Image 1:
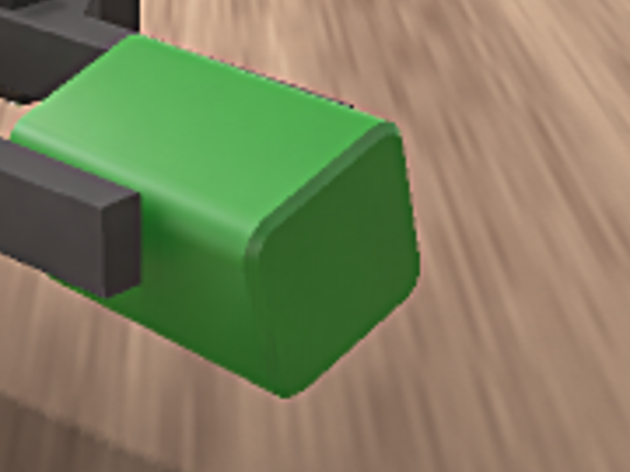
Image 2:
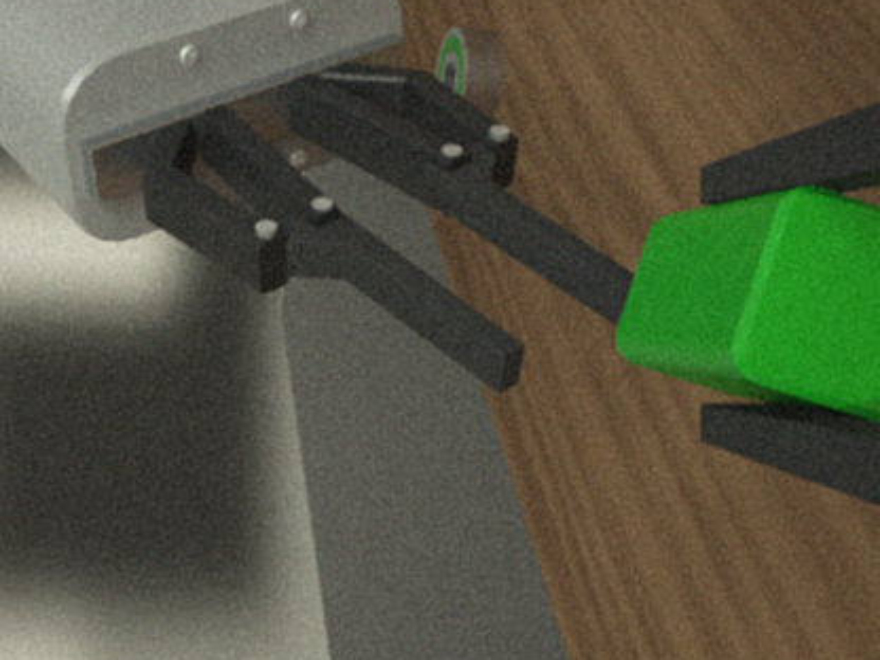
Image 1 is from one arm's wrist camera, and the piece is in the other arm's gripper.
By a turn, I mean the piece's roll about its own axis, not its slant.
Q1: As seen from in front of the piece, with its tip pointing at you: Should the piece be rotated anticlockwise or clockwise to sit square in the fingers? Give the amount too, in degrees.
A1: Clockwise, 17.9 degrees
